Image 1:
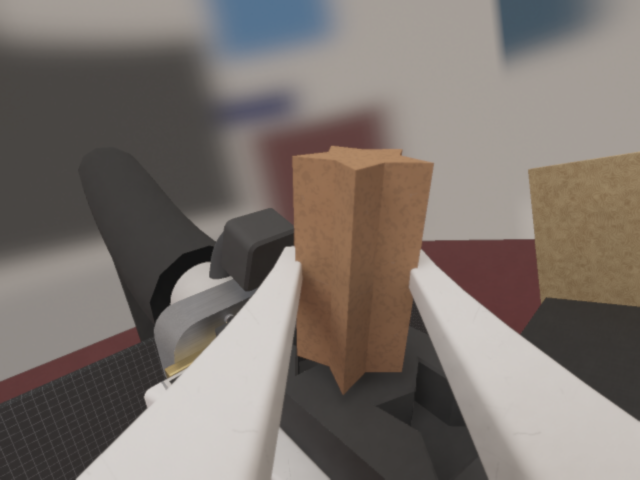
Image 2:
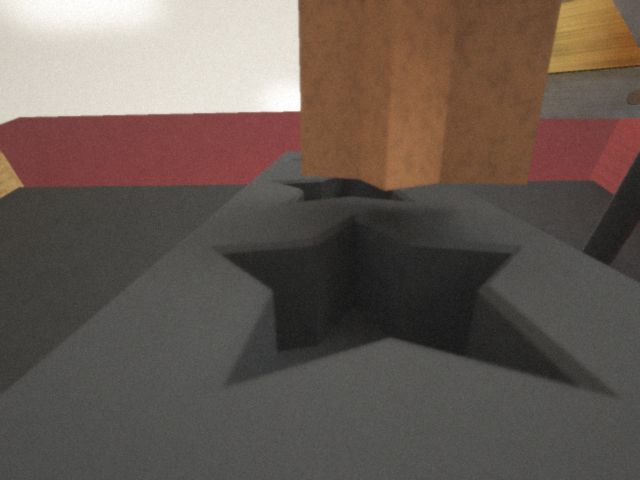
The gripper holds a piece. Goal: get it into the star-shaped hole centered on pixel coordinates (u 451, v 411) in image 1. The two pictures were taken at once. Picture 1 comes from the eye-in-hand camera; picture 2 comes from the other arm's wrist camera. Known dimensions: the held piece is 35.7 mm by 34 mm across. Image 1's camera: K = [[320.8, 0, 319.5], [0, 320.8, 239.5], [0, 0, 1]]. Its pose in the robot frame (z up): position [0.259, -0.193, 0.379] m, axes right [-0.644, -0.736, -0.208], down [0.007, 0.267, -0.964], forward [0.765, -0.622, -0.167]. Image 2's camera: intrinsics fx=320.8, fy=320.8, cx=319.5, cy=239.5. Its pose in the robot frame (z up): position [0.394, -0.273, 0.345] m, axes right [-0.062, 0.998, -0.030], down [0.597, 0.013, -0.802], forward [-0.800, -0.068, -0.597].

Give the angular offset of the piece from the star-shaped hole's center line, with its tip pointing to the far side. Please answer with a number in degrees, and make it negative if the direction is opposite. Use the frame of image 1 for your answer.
2

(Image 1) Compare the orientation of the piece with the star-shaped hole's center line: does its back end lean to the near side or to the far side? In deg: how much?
near side, 2°

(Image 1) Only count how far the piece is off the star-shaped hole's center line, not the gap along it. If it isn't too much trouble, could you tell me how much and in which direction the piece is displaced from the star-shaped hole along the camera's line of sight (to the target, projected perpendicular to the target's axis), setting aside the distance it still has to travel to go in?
9.4 mm away from the camera

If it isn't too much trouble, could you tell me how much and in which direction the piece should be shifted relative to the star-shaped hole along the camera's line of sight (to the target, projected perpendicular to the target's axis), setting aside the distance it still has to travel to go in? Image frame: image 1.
9.4 mm toward the camera

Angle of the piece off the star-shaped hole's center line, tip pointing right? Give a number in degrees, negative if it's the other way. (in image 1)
-3

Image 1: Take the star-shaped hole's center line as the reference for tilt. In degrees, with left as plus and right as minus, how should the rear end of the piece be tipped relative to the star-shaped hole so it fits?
+3°

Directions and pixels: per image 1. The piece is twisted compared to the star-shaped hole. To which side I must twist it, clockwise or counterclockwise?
Clockwise

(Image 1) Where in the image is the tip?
[349, 351]

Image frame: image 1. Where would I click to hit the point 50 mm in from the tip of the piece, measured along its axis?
[358, 220]

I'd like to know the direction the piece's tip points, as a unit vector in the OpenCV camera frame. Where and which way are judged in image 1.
[-0.01, 0.91, 0.41]

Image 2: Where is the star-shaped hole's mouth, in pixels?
[347, 185]

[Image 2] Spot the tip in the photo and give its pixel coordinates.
[405, 175]

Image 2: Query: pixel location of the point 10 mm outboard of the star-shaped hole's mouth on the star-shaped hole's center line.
[347, 149]

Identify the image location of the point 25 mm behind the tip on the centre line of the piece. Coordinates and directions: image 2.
[417, 13]

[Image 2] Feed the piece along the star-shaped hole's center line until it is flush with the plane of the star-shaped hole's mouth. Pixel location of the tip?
[401, 221]

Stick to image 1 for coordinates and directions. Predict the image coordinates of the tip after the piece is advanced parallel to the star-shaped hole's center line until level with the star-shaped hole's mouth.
[349, 370]

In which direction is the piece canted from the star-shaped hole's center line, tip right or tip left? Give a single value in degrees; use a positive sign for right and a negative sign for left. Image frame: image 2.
0

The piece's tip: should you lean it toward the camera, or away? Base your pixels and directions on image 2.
away

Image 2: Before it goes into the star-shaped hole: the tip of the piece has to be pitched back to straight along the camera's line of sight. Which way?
Away from the lens

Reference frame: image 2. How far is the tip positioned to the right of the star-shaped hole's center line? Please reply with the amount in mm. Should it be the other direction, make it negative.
12.7

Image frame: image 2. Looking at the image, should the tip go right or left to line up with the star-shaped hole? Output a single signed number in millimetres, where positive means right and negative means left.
-12.7
